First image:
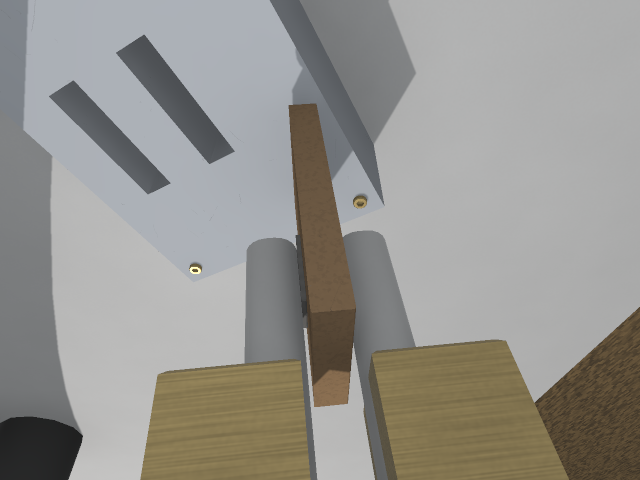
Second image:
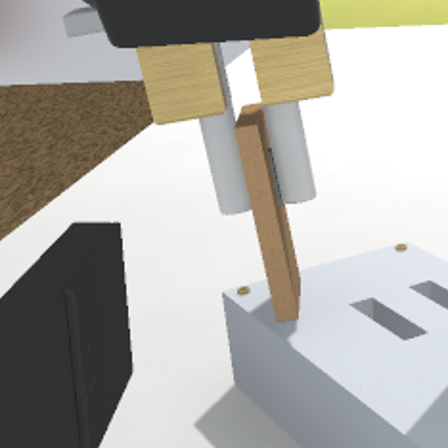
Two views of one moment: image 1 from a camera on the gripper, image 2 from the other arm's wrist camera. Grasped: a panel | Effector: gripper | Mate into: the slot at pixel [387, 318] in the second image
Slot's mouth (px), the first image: (180, 106)
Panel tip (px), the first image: (304, 159)
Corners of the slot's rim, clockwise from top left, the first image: (115, 52), (144, 34), (235, 151), (209, 164)
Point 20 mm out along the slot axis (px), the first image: (159, 151)
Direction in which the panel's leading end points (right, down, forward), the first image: [-0.10, -0.71, 0.70]
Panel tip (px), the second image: (289, 301)
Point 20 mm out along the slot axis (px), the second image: (382, 256)
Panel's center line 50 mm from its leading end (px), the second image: (256, 146)
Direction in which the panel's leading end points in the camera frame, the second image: [0.16, 0.92, 0.36]
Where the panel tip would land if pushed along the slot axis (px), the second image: (290, 307)
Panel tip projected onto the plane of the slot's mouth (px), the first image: (304, 155)

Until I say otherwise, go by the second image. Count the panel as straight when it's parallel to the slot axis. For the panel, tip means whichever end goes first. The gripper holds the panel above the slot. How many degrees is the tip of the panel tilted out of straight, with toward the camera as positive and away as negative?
+1.9°

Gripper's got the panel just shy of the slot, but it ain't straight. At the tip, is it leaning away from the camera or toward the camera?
Toward

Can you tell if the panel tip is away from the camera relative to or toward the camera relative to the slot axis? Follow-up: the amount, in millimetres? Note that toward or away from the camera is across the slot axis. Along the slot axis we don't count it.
Away, 15.2 mm

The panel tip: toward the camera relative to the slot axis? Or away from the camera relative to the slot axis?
Away

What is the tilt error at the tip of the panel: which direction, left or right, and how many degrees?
Right, 5.4°

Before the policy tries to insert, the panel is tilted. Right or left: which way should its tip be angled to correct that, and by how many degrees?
Left, 5.4 degrees

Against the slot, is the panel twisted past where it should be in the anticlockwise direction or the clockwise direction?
clockwise

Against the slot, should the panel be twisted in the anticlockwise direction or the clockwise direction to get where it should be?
anticlockwise

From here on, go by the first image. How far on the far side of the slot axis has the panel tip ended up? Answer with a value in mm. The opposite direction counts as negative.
+4.6

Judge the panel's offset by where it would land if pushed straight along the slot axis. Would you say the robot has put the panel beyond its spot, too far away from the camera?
Yes

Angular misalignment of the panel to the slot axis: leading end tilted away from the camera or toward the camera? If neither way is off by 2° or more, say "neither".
neither
